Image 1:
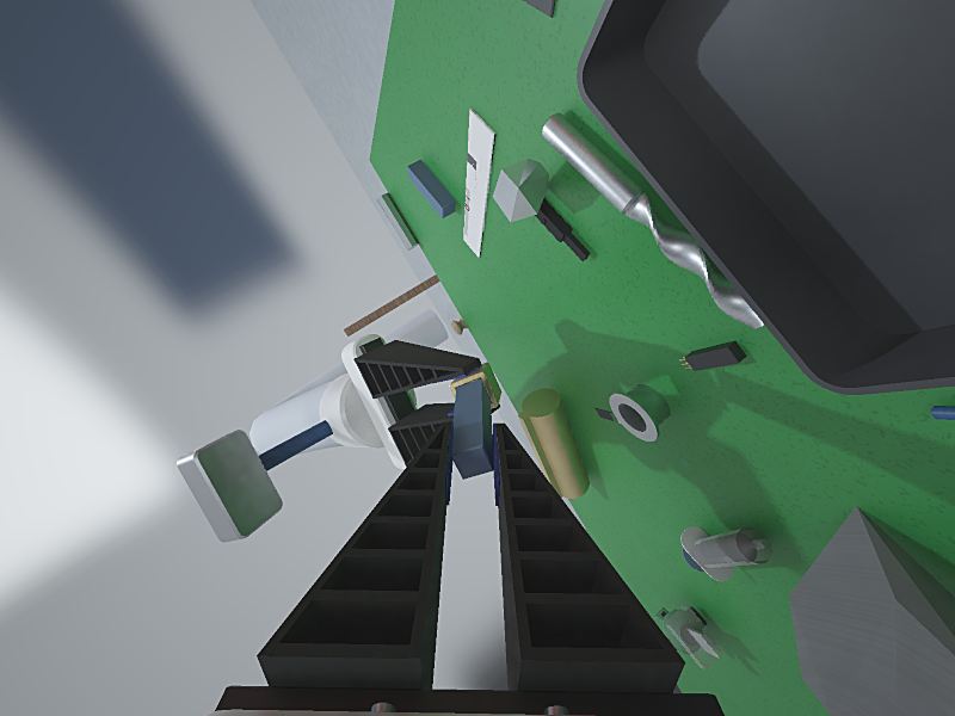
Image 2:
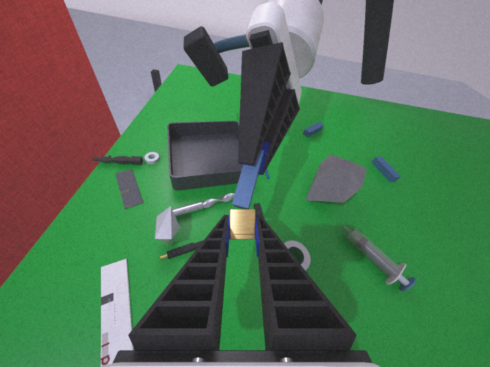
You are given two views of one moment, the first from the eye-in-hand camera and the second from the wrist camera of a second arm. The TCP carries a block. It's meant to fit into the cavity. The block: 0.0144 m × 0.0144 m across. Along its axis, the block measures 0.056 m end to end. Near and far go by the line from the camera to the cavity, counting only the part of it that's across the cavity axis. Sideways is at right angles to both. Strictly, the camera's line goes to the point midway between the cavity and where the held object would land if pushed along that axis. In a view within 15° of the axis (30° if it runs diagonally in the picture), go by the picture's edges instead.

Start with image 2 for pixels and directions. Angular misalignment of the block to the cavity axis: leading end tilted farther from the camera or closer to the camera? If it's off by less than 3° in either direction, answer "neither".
neither
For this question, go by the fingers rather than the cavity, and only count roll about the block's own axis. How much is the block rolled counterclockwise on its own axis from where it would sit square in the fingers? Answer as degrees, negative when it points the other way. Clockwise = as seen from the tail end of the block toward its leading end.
21
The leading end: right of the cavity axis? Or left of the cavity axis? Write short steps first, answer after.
Leading end at (240, 207), cavity at (242, 210)
Gap along the axis ≈ 2.2 mm
Pushed straight in, it lands at (240, 210)
Its miss has a component of 1.9 px left
Scale that way ≈ 1.13 px/mm
Offset = 1.9 / 1.13 = 1.7 mm
=> left
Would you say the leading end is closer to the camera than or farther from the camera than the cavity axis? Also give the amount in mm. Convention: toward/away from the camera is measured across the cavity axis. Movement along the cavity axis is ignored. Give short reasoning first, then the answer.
Image 2: leading end at (240, 207), cavity at (242, 210)
Image 1: leading end at (473, 393), cavity at (473, 395)
Let g be the gap along the axis, d the offset away from image 2's camera, and s the offset to the right in image 2
s ≈ -1.7 mm
In image 2 it looks 2.2 mm out along the axis: 1.0 g - 0.06 d = 2.2
In image 1 it looks -1.1 mm out along the axis: 0.34 g - 0.71 d + 0.61 s = -1.1
Solving: g = 2.3 mm, d = 1.2 mm
=> 1.2 mm farther
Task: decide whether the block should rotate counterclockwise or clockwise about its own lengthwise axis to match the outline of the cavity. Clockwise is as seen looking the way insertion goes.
counterclockwise
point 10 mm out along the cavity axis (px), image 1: (470, 401)
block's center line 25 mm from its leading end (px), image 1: (473, 420)
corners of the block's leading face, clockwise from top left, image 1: (458, 387), (480, 379), (488, 399), (466, 406)
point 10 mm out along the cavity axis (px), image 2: (242, 198)
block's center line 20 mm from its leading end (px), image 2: (246, 186)
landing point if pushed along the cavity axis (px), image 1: (474, 392)
